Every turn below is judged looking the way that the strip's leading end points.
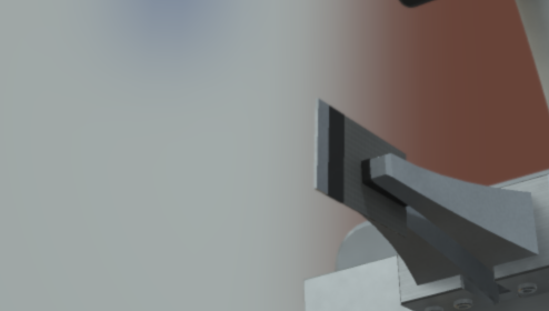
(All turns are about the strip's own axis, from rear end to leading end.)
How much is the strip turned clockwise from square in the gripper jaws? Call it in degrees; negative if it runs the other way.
-5

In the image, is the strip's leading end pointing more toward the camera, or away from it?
toward
